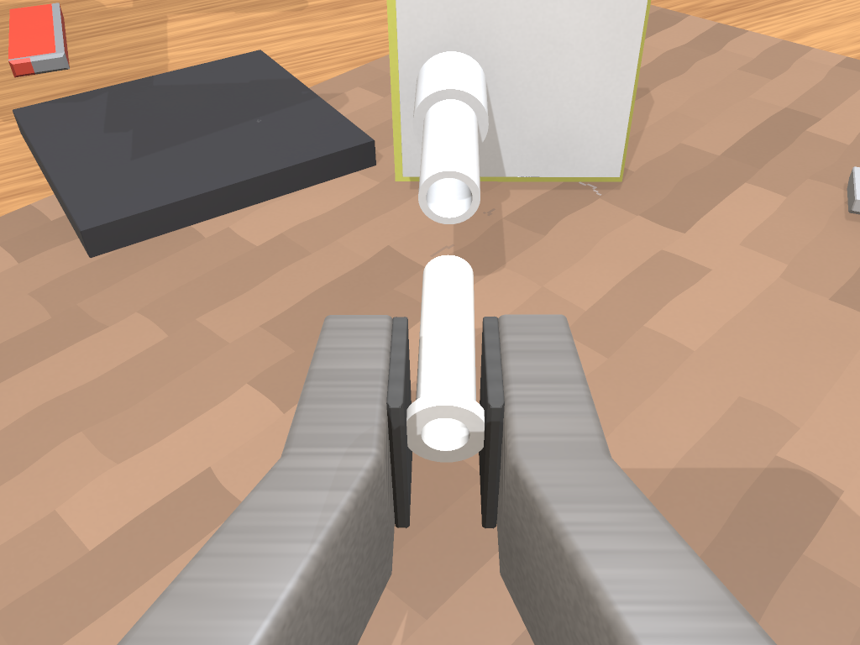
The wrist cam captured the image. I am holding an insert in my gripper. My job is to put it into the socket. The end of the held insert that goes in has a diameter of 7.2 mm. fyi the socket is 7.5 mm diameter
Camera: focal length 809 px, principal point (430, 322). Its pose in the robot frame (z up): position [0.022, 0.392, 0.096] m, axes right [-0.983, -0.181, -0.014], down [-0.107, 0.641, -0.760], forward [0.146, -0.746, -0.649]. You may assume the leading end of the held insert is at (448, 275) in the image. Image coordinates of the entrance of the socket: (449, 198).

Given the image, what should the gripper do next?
It's lined up and straight, so slide it straight in.
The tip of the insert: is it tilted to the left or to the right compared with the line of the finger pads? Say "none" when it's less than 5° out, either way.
none
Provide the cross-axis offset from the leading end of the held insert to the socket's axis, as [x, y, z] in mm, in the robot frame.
[0.0, 0.0, -0.1]
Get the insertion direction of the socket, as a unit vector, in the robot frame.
[0.15, -0.99, 0.00]
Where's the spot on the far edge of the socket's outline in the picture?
(448, 217)
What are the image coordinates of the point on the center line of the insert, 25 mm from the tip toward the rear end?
(445, 403)
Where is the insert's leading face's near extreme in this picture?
(448, 255)
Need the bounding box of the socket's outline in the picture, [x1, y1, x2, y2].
[426, 178, 472, 217]
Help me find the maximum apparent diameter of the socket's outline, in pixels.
46 px
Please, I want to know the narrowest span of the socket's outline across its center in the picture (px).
39 px
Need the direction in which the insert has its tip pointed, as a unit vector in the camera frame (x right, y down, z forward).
[0.03, -0.65, 0.76]
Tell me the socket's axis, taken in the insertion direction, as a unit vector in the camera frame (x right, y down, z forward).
[0.03, -0.65, 0.76]
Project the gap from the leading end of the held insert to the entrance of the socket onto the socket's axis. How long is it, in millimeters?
21 mm
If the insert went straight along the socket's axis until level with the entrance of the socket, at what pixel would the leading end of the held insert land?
(449, 197)
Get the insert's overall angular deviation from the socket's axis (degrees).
0°
